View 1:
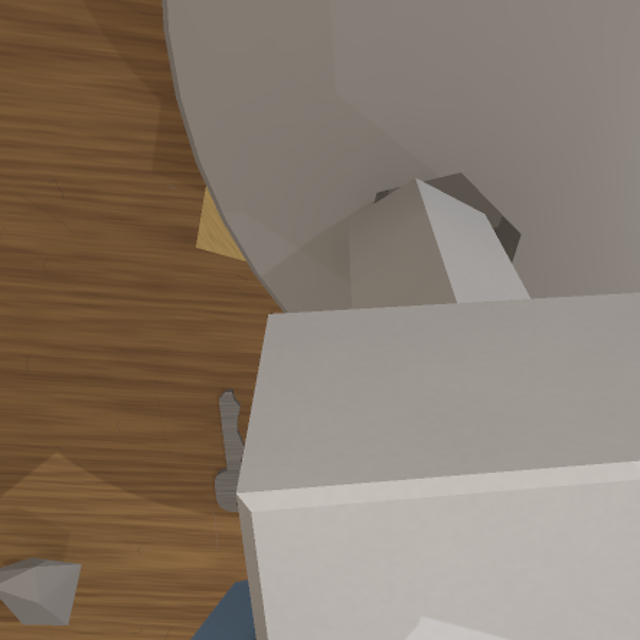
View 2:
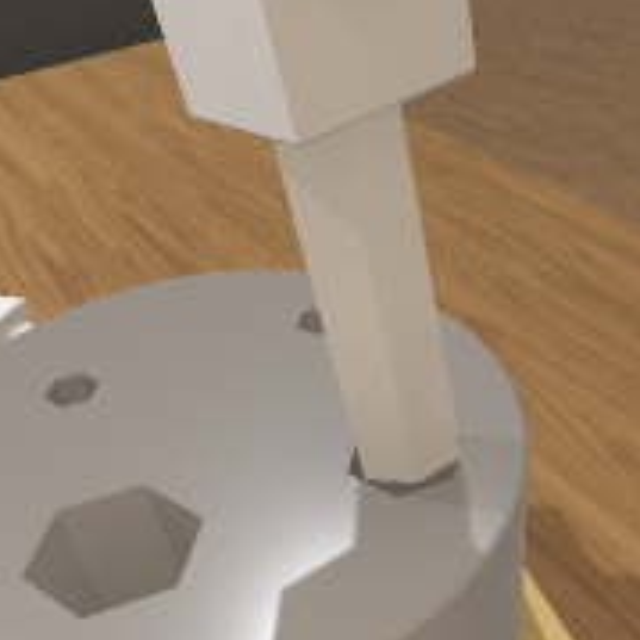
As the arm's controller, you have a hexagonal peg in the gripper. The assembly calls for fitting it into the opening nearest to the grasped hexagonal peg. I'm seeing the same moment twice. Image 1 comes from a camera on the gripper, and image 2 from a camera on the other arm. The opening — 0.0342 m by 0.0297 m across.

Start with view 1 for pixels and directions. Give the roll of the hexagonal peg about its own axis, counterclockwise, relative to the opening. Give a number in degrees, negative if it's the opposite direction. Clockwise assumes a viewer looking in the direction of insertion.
+17

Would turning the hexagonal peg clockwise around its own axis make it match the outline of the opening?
yes

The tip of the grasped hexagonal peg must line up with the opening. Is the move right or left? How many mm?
3.7 mm right

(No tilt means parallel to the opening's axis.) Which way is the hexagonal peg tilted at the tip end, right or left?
Left

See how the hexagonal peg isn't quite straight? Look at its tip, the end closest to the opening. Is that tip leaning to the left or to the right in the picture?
Left

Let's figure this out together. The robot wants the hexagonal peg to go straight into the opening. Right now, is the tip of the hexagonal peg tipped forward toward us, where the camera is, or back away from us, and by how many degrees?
Back away from us, 4 degrees.

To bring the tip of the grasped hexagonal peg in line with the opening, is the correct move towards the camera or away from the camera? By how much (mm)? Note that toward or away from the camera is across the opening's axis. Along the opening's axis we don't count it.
0.1 mm away

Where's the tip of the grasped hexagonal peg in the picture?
[418, 255]

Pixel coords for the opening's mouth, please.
[438, 253]

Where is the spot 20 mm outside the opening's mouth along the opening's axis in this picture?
[431, 288]

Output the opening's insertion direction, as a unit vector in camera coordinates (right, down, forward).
[0.01, -0.44, 0.90]

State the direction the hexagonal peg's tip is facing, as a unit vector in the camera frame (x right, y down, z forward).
[-0.15, -0.41, 0.90]

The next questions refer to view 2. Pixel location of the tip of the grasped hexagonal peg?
[409, 451]

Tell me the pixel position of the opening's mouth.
[405, 454]

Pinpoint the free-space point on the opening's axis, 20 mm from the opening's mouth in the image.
[399, 396]

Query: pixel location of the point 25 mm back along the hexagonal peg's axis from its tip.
[391, 369]

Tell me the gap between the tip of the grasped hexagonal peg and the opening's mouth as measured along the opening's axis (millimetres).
4.2

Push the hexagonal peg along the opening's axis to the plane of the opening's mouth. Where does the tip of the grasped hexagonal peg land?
[410, 462]

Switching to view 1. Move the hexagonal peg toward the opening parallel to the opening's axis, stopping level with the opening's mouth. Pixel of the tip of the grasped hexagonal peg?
[420, 248]
